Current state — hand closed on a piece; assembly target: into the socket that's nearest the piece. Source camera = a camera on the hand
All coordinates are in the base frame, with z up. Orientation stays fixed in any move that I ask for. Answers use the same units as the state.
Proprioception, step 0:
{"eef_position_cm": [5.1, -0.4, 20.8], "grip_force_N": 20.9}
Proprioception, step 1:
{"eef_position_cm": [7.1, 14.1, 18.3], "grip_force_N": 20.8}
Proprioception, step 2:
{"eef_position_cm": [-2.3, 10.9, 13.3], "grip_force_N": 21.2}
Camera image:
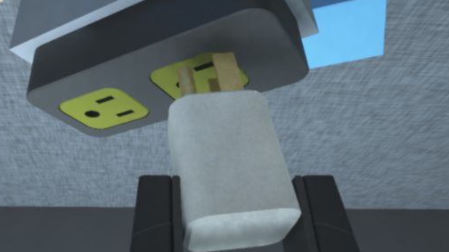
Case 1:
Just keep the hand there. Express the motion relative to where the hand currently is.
[0.0, 0.0, 0.0]

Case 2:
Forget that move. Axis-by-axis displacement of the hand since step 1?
[-9.4, -3.2, -5.0]

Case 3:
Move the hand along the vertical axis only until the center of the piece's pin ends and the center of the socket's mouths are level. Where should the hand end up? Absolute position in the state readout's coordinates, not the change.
[-2.3, 10.9, 12.9]
